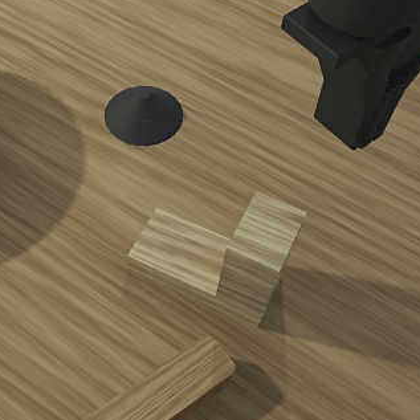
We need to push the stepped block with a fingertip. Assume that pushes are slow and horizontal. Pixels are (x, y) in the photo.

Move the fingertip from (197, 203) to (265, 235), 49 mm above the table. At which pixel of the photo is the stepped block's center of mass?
(233, 260)

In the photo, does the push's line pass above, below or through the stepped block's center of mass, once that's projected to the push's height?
Above it

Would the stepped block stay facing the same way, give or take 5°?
No.
